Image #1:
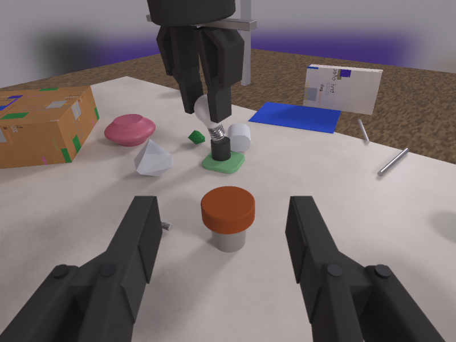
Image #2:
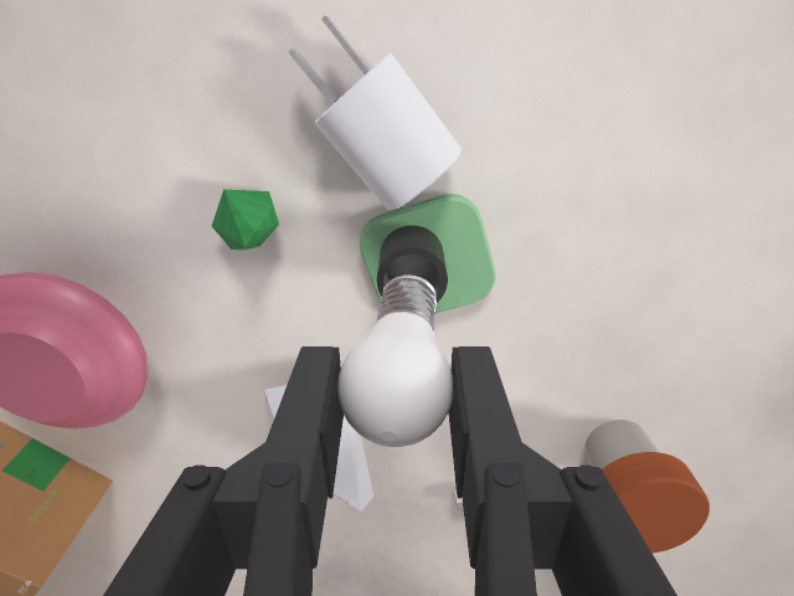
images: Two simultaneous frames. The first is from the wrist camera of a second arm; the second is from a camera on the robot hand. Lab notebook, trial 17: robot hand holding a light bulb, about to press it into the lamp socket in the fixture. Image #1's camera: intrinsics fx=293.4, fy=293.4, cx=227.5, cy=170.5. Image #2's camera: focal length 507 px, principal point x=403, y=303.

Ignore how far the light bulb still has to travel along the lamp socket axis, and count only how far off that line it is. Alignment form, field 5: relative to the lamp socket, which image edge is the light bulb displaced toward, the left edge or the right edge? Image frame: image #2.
Left edge
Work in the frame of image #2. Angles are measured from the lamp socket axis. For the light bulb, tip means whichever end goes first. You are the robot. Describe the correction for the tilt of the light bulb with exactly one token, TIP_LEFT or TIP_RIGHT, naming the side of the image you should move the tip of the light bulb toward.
TIP_LEFT
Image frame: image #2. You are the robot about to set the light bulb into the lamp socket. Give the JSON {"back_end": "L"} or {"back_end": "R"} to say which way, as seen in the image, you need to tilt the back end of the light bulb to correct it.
{"back_end": "R"}
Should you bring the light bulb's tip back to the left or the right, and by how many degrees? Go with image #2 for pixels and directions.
The left, 6.1°
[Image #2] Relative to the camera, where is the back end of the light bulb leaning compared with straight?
Away from the camera
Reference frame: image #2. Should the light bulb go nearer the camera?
Yes
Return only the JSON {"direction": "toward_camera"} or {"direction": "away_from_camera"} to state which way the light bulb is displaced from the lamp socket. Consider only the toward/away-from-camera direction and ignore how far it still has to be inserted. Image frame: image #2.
{"direction": "away_from_camera"}
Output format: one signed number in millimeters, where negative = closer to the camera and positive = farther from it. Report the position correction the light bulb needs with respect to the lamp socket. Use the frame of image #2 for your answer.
-2.1
